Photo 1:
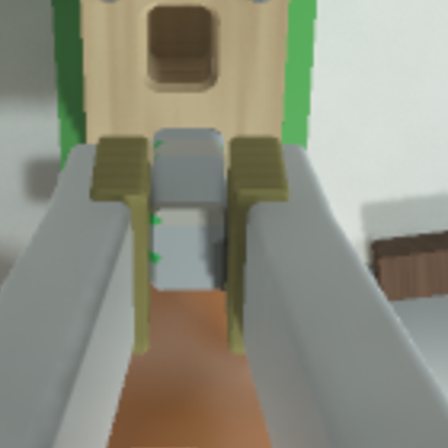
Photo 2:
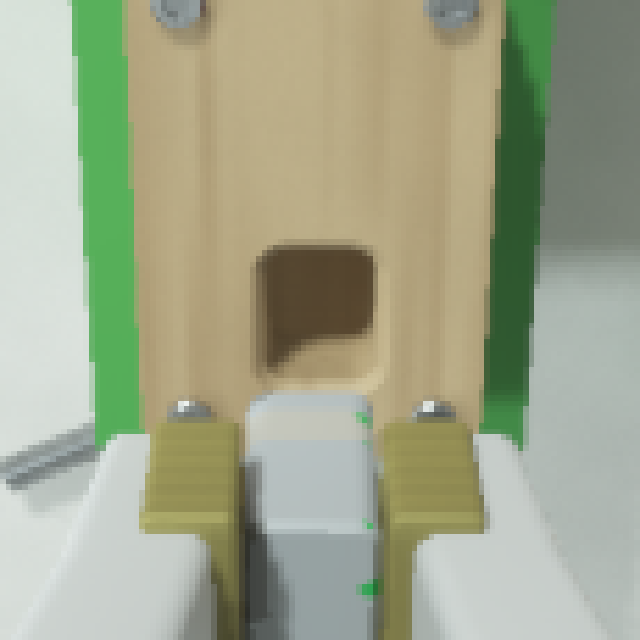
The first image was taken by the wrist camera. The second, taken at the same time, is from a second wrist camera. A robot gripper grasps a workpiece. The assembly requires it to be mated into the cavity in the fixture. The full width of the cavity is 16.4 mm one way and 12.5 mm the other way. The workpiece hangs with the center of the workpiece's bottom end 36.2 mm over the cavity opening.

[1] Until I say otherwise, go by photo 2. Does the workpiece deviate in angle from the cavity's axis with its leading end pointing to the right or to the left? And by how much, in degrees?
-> 0.0°
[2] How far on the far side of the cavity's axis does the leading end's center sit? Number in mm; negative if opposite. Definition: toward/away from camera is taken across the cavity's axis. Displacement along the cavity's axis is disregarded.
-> -4
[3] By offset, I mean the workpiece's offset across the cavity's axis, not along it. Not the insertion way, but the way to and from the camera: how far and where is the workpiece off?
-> 4 mm too close to the camera
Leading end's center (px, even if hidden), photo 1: (187, 166)
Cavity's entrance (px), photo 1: (179, 47)
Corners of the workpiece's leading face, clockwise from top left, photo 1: (157, 129), (218, 129), (217, 202), (157, 202)
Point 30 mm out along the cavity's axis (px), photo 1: (179, 125)
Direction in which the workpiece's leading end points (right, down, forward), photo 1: [0.00, -0.44, 0.90]
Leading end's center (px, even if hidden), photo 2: (310, 459)
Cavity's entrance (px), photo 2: (320, 321)
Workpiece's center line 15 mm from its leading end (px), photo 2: (311, 552)
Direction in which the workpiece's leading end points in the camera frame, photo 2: [0.00, -0.44, 0.90]
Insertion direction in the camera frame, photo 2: [0.00, -0.44, 0.90]
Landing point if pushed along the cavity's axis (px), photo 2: (308, 288)
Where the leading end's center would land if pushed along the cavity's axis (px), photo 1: (186, 67)
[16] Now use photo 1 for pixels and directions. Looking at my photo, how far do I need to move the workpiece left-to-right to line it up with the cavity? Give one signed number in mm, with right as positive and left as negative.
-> -1 mm
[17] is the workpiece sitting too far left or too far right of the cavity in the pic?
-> too far right
